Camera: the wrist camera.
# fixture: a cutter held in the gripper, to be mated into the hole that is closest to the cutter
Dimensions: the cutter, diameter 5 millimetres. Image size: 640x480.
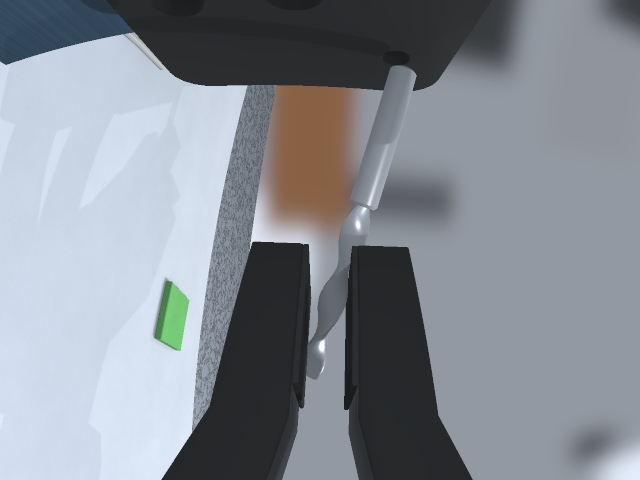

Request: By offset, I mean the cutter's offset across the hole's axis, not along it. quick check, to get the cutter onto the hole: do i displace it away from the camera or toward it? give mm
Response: away from the camera, 0.9 mm
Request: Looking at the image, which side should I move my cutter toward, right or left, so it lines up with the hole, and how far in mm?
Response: Left, 1.4 mm
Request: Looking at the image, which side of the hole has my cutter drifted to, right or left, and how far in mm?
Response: Right, 1.4 mm
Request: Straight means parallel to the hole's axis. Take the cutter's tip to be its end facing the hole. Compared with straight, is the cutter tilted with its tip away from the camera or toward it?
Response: It's tilted with its tip toward the camera.
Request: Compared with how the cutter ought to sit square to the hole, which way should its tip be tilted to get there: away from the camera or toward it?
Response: Away from the camera
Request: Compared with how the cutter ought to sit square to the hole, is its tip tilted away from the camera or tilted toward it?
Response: Toward it
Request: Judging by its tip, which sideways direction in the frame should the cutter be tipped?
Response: Left
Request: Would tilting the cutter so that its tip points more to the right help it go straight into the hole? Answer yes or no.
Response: no
